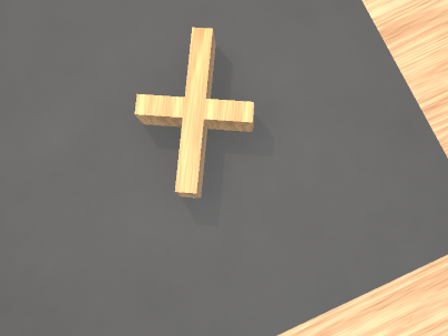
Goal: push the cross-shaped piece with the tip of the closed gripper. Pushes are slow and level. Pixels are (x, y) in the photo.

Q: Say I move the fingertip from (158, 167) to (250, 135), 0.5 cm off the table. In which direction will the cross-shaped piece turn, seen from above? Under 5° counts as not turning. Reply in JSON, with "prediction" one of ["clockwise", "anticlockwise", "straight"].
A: {"prediction": "anticlockwise"}
